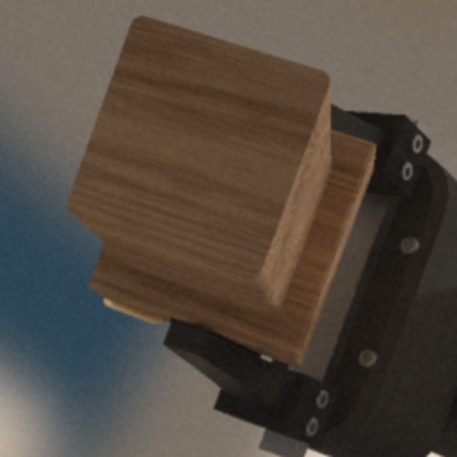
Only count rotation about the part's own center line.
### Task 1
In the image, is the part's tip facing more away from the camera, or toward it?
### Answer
Toward
